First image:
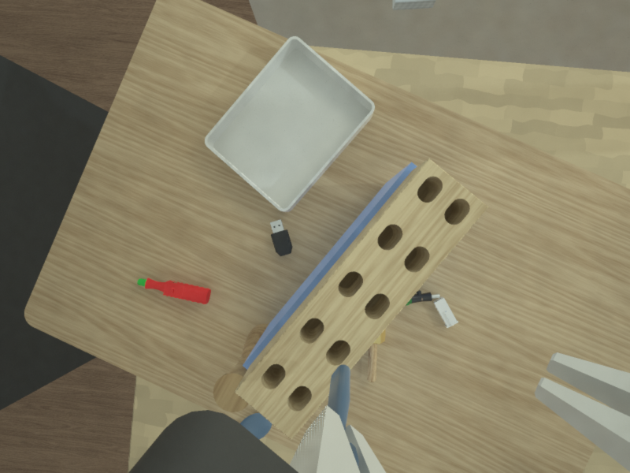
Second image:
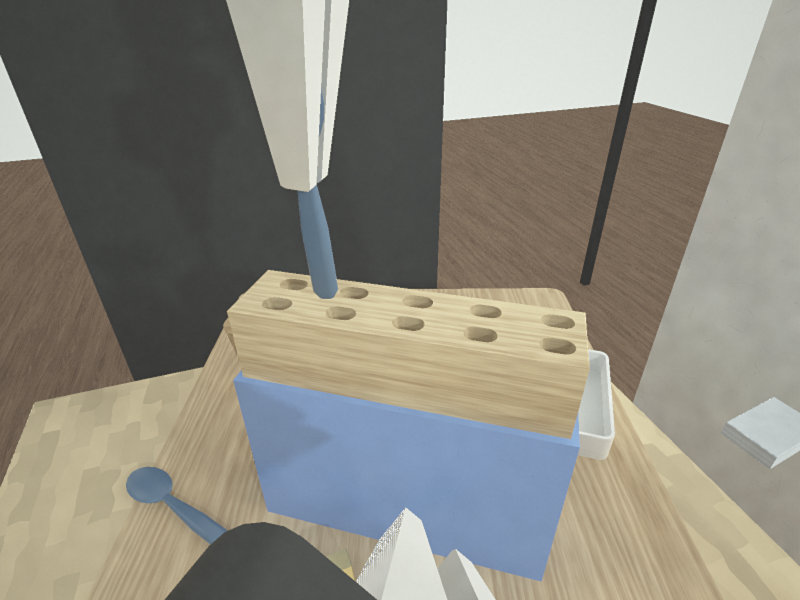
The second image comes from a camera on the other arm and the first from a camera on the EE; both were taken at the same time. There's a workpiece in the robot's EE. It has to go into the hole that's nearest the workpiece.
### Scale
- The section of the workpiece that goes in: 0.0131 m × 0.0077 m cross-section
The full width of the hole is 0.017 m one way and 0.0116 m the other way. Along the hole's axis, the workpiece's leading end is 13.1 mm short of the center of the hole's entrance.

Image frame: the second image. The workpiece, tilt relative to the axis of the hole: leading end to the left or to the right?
Right

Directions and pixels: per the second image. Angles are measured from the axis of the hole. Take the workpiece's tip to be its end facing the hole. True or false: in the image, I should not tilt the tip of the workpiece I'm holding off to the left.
False

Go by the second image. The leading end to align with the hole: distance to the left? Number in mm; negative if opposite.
-6

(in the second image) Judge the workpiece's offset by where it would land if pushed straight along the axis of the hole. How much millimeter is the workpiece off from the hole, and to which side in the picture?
6 mm to the left

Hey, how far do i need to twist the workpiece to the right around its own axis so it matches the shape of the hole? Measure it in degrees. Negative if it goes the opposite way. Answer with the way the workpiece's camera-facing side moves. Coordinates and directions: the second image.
-3

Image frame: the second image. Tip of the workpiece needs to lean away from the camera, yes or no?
Yes

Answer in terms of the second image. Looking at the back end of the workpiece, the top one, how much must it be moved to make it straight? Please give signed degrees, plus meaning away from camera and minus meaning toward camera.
-2°

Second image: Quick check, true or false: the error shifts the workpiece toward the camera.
True

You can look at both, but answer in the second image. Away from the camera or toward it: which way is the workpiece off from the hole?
toward
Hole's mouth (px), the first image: x=338, y=352
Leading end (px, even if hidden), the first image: x=340, y=371
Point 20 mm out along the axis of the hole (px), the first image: x=338, y=364
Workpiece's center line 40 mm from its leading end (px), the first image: x=338, y=407
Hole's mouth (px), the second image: x=340, y=313
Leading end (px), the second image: x=326, y=296
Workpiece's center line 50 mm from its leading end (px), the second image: x=310, y=203
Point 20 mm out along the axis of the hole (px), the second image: x=337, y=280
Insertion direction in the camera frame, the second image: [0.01, 0.84, 0.55]
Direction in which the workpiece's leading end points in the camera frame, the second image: [0.08, 0.85, 0.52]
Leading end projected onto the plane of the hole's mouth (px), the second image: x=329, y=317
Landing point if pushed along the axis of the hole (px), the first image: x=340, y=363
